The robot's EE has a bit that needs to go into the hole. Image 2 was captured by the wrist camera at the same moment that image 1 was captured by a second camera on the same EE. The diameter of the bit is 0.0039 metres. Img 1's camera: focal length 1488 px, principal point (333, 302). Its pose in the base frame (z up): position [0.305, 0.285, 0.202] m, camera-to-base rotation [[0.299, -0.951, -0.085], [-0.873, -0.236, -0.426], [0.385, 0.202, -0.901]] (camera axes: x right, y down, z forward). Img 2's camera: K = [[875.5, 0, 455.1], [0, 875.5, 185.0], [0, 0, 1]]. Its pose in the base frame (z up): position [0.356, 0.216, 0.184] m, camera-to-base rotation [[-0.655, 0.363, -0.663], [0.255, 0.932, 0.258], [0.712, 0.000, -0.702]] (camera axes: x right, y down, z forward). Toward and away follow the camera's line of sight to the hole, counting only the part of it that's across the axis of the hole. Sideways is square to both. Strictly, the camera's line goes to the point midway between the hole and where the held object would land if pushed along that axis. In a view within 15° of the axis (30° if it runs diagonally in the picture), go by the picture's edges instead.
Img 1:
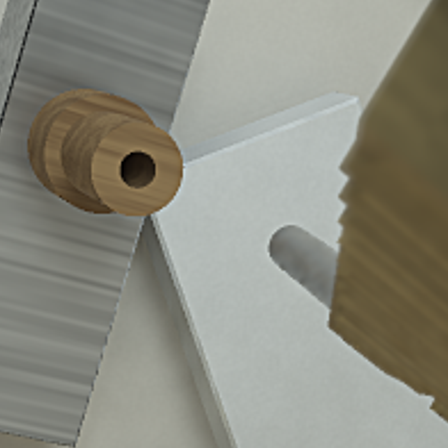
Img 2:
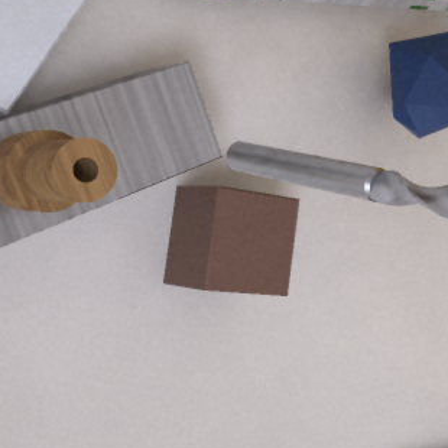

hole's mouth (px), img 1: (137, 169)
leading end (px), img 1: (290, 246)
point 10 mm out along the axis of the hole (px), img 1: (162, 181)
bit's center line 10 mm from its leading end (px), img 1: (314, 265)
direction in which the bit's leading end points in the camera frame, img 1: [-0.23, -0.18, 0.96]
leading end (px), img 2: (237, 155)
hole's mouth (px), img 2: (85, 170)
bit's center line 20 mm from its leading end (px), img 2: (341, 177)
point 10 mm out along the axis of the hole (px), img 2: (111, 169)
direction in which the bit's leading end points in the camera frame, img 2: [-0.76, -0.15, 0.63]
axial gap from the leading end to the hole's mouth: 46.6 mm
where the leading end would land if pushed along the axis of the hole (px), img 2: (87, 162)
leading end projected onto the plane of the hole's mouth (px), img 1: (144, 179)
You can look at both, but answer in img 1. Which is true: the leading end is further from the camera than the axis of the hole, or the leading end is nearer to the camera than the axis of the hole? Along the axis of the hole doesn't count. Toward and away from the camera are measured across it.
further
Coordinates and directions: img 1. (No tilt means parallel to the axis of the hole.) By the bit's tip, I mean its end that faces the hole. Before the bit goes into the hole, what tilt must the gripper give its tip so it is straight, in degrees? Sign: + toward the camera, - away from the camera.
+9°
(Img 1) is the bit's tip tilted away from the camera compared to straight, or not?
yes
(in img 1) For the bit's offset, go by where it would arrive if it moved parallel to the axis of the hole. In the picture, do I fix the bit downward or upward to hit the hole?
Fix it upward in the picture.
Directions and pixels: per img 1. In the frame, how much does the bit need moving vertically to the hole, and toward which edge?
0.6 mm, toward the top edge
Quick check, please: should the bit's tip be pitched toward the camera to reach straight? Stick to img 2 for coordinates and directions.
No
